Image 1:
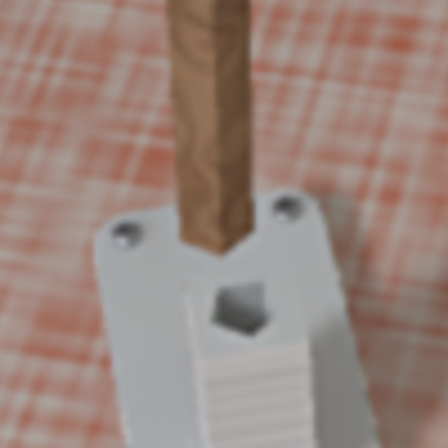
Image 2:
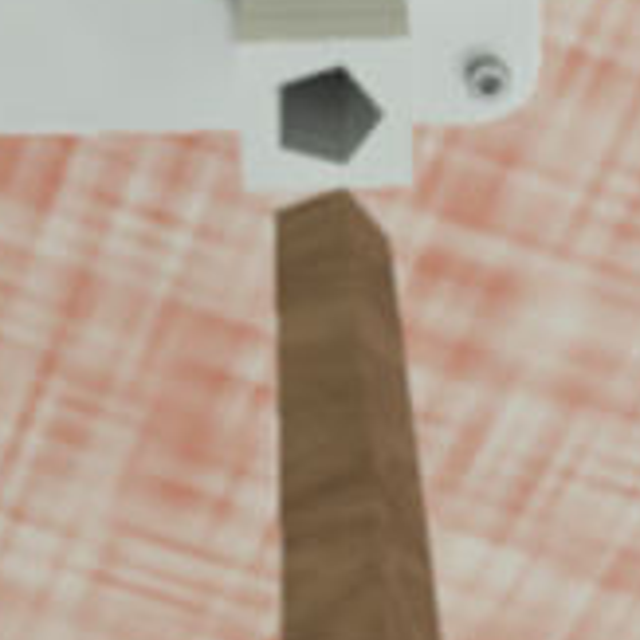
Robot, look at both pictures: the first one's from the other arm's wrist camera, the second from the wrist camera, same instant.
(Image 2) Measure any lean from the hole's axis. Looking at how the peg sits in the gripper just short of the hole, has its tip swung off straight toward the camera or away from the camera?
Its tip has swung 2° away from the camera.
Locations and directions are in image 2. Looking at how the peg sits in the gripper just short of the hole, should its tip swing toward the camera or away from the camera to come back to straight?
Its tip should swing 2° toward the camera.
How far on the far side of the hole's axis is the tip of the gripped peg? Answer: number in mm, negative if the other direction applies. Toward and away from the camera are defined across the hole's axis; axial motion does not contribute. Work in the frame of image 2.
+3.0
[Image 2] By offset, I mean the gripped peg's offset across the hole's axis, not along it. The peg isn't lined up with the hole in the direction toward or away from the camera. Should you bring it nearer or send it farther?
Nearer
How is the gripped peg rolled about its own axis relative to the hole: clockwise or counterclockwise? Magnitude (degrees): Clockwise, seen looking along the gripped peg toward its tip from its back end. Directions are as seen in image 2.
0 deg
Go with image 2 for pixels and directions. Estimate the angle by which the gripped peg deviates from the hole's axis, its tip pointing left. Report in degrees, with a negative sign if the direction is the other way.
+2
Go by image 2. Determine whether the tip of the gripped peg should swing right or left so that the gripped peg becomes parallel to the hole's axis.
Right
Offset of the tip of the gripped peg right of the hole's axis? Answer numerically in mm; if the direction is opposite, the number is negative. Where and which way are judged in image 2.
+0.3
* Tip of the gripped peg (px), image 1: (215, 228)
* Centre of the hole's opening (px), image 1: (245, 308)
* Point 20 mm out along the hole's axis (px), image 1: (236, 205)
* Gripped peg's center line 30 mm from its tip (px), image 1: (208, 63)
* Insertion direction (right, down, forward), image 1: [0.05, 0.57, 0.82]
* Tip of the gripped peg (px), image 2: (326, 238)
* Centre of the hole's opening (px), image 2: (325, 116)
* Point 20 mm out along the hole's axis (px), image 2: (323, 228)
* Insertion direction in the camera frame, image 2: [0.07, -0.33, 0.94]
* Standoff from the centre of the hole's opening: 16.4 mm
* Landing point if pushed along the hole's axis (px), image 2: (327, 146)
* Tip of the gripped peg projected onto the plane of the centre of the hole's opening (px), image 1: (223, 312)
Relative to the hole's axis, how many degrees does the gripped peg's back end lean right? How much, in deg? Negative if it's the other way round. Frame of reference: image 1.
+2
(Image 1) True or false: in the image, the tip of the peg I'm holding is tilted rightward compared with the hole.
False
